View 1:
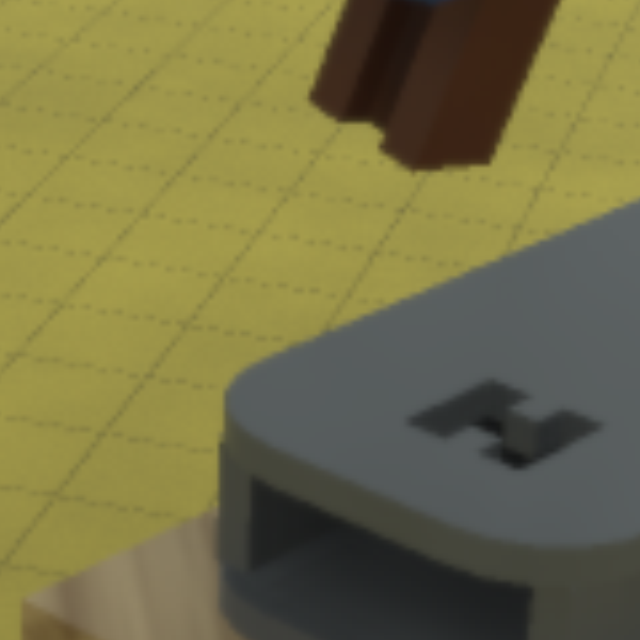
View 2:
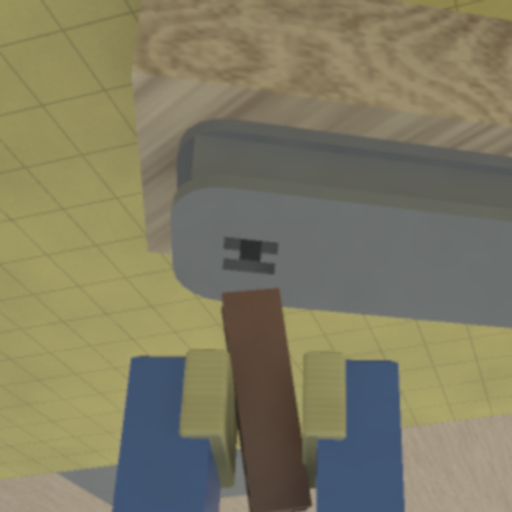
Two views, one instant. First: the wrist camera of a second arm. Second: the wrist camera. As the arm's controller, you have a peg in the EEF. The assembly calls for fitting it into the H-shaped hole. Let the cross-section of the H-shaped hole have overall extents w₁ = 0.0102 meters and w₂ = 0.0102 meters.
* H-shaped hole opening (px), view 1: (505, 423)
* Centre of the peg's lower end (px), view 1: (399, 133)
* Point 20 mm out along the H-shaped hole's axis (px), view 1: (535, 141)
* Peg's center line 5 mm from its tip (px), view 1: (427, 64)
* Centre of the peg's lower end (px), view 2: (249, 300)
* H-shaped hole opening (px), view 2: (250, 256)
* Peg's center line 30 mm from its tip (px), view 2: (274, 472)
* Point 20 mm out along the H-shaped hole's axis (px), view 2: (245, 346)
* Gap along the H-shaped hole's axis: 17 mm
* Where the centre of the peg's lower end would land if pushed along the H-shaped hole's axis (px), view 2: (253, 218)
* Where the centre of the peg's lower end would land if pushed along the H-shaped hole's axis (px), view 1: (381, 372)
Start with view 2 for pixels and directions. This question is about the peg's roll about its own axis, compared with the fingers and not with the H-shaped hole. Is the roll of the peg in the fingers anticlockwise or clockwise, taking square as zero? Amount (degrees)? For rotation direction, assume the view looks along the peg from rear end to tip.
Clockwise, 6.8°
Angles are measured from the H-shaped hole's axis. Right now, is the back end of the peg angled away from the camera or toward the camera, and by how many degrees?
Away from the camera, 14.0 degrees
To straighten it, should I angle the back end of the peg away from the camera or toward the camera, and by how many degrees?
Toward the camera, 14.0 degrees
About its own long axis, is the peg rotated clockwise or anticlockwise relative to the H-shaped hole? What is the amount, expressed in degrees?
Anticlockwise, 1.1°
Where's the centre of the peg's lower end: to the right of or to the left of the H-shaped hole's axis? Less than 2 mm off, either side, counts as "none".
none
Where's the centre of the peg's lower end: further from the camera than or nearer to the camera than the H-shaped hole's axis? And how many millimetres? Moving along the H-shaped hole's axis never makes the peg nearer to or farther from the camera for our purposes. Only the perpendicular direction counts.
Nearer, 11 mm
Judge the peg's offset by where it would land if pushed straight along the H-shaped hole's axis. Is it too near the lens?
Yes
